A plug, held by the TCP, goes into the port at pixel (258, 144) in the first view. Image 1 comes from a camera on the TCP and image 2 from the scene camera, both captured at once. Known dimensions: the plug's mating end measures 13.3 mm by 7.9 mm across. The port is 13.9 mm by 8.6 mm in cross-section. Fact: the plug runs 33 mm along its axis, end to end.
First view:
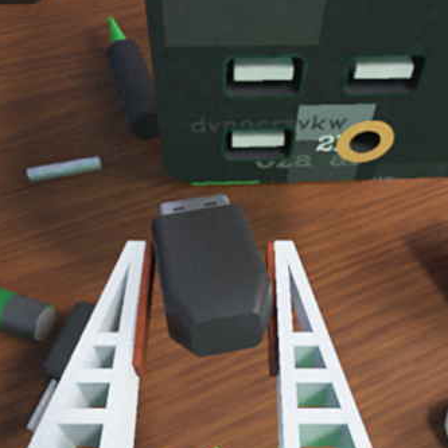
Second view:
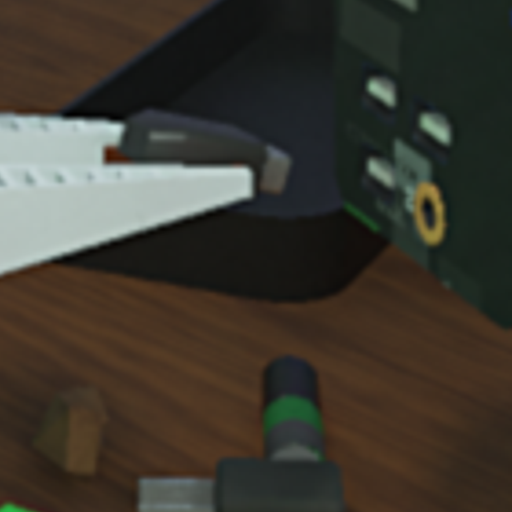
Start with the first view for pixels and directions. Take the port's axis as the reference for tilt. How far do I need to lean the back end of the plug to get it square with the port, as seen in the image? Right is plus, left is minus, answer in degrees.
-8.7°

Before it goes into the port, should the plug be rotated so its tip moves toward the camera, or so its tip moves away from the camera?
It should be rotated so its tip moves toward the camera.

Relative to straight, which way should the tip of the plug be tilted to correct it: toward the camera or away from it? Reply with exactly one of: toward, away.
toward

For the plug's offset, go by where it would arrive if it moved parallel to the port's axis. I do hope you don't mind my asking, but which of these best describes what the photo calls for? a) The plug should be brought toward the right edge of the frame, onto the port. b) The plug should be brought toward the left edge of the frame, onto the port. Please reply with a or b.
a
